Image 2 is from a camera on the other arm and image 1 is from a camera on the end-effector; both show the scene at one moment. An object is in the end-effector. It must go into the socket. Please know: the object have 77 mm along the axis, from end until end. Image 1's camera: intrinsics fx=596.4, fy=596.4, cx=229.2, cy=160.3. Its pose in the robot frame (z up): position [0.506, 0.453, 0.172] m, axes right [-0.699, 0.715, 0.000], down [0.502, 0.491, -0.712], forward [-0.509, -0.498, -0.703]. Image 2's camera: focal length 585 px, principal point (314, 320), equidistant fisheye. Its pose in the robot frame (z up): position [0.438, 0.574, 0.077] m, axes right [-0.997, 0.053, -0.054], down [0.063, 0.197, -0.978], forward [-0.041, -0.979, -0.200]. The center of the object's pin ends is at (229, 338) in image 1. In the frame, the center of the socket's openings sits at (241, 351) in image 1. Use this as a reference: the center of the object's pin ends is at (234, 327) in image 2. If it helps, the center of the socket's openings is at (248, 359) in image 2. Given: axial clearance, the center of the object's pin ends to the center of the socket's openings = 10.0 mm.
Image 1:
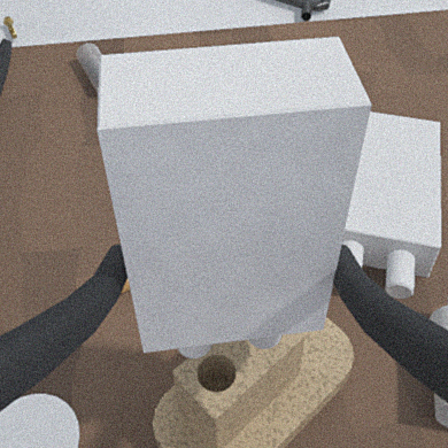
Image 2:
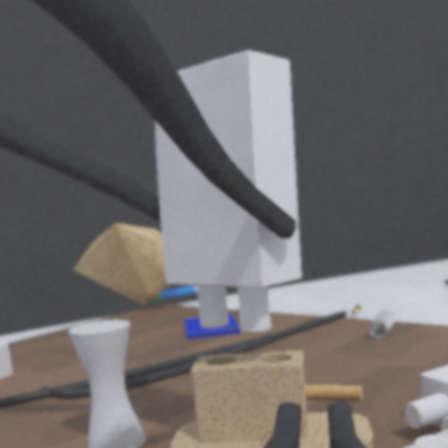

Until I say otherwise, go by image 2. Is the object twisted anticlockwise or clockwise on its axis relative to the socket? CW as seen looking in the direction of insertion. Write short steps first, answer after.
Across its tip, its midline runs from (205, 324) to (267, 330)
Matched to the socket, that would run from (193, 329) to (276, 325)
So it's rolled about 35° clockwise
Answer: Clockwise

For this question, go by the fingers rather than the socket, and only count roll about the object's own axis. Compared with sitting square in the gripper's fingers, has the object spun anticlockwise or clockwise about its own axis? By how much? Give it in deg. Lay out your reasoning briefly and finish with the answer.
Across its tip, its midline runs from (205, 324) to (267, 330)
Square in the fingers, that would run from (209, 323) to (262, 332)
So it's rolled about 8° anticlockwise
Answer: Anticlockwise, 8°

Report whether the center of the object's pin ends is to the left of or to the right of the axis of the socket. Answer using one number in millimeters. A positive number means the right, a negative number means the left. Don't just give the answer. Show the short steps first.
Tip at (234, 327), socket at (248, 359)
Gap along the axis ≈ 10.0 mm
Pushed straight in, it lands at (237, 359)
Its miss has a component of 10.8 px to the left
Scale that way ≈ 3.3 px/mm
Offset = 10.8 / 3.3 = 3.3 mm
Answer: -3.3

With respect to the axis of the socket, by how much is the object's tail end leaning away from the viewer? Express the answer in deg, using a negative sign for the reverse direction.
0

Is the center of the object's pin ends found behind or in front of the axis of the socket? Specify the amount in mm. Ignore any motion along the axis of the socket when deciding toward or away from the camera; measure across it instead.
Behind, 1.2 mm

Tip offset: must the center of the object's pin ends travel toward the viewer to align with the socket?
Yes
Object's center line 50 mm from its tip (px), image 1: (229, 199)
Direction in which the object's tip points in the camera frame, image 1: [0.00, 0.71, 0.70]
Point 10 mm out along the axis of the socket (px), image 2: (245, 327)
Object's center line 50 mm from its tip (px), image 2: (222, 159)
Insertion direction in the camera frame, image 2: [0.05, 0.98, 0.20]
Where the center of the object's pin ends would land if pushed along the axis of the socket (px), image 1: (229, 358)

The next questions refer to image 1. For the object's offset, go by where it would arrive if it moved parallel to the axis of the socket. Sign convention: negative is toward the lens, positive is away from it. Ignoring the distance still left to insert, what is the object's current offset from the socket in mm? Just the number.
-1.8

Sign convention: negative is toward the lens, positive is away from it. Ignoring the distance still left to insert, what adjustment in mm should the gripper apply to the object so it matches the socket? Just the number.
1.8
